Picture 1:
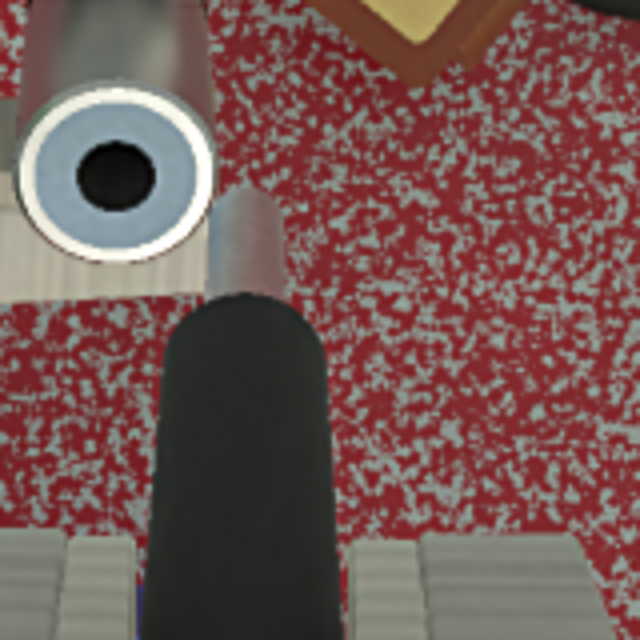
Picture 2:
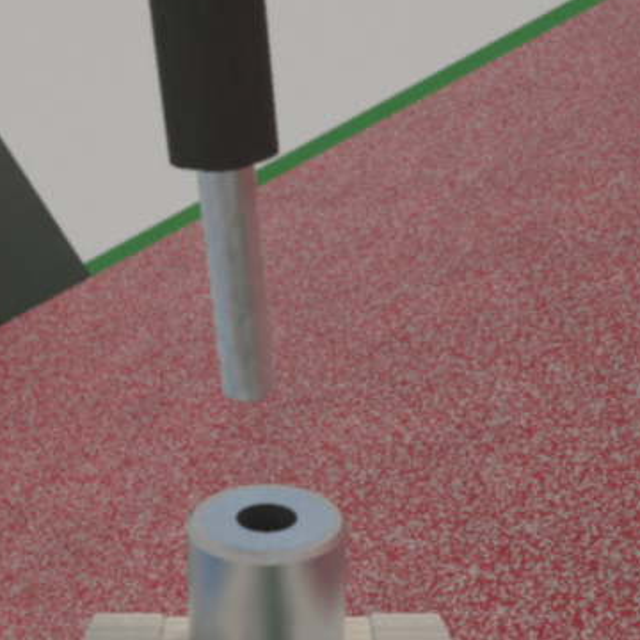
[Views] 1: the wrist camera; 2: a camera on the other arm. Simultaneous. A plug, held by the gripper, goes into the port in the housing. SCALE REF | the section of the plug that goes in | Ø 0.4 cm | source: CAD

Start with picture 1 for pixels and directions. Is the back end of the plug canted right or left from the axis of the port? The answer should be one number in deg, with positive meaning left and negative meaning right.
3

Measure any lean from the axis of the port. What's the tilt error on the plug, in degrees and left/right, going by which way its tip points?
3° right

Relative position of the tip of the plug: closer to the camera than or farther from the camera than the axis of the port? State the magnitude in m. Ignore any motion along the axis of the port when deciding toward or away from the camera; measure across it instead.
Closer, 0.0004 m

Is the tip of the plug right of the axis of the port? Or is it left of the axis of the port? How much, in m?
Right, 0.0068 m

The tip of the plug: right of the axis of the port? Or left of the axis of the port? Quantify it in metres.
Right, 0.0068 m

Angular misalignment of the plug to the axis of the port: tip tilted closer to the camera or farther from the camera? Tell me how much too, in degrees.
Farther, 6°

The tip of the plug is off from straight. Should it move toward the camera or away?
toward

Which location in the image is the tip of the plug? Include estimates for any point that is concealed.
[246, 218]

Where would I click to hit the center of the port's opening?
[116, 176]

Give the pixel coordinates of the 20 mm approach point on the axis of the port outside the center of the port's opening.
[114, 369]

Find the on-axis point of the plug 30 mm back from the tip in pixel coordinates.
[243, 498]

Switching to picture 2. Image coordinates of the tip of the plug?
[250, 395]

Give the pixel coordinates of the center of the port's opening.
[266, 518]

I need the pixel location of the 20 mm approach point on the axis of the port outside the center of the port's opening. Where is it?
[266, 239]

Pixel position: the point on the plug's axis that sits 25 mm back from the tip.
[212, 51]

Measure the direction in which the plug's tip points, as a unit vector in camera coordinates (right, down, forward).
[0.09, 0.93, 0.37]

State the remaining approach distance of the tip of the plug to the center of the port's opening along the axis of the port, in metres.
0.0064 m

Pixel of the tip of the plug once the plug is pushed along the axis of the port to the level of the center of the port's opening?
[250, 475]

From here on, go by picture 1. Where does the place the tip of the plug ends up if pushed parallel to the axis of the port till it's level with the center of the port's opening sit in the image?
[241, 163]

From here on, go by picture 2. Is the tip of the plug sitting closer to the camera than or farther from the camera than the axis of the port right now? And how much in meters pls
Farther, 0.0068 m

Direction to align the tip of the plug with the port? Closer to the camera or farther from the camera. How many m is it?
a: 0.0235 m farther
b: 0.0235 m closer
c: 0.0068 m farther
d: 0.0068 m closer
d
